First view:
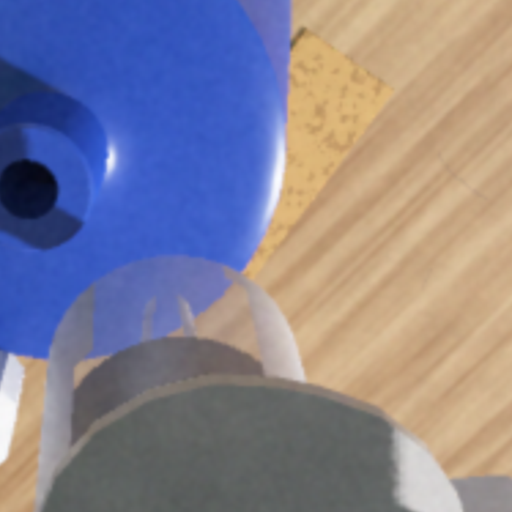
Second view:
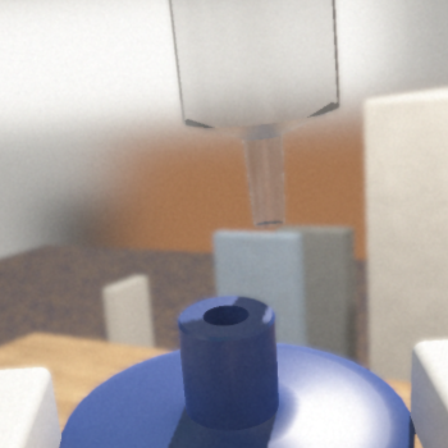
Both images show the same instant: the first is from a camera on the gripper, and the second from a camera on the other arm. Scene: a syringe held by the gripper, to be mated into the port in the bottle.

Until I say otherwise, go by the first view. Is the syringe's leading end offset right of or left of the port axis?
right
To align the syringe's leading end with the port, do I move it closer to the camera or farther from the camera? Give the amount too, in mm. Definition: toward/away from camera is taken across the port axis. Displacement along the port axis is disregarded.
closer, 4.8 mm
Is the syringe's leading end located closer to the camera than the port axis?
no
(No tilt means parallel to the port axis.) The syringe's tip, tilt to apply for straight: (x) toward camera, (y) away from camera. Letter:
x
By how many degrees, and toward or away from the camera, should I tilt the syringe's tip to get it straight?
2.6 degrees, toward the camera.
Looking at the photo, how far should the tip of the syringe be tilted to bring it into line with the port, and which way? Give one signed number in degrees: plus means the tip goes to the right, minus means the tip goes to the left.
5.4°
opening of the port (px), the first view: (27, 189)
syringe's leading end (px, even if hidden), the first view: (167, 314)
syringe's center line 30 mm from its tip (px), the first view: (178, 445)
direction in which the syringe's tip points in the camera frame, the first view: [0.02, -0.38, 0.92]
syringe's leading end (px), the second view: (269, 224)
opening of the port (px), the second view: (225, 315)
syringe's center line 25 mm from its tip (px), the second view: (254, 38)
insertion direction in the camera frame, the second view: [0.09, 0.89, 0.44]
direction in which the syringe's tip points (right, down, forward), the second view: [0.12, 0.93, 0.35]
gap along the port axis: 6.1 mm
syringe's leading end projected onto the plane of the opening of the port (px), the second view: (271, 264)
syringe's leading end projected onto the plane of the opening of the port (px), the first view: (172, 292)
